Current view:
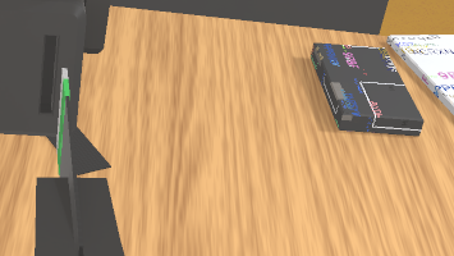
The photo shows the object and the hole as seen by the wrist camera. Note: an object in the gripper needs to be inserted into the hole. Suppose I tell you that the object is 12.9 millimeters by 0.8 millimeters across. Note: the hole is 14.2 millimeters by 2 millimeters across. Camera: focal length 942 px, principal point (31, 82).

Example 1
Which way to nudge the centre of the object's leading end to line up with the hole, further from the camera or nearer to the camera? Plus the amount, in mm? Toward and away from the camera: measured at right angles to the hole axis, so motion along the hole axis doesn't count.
0 mm

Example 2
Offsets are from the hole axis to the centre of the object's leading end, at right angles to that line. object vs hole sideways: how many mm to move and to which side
2 mm, left

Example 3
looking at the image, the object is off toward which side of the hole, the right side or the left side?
the right side

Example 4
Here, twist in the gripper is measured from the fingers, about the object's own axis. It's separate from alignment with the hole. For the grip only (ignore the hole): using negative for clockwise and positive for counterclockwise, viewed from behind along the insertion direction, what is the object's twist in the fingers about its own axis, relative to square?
-2°

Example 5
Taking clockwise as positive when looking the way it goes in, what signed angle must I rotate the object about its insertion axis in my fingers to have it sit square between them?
-2°

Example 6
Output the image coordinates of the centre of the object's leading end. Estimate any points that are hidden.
(61, 106)

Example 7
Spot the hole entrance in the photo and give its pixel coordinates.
(48, 75)

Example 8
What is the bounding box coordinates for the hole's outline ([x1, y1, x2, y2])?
[39, 36, 58, 114]

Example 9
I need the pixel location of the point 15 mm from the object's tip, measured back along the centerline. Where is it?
(65, 153)

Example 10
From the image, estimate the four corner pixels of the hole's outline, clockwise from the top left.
(45, 36), (58, 36), (51, 114), (39, 113)

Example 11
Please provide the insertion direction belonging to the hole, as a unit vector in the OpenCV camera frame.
[-0.01, -0.41, 0.91]

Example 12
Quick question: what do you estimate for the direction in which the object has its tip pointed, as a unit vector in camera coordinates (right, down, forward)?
[-0.01, -0.41, 0.91]

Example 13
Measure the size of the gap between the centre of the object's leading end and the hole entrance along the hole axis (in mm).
13

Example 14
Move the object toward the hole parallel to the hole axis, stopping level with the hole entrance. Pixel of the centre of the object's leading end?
(59, 73)
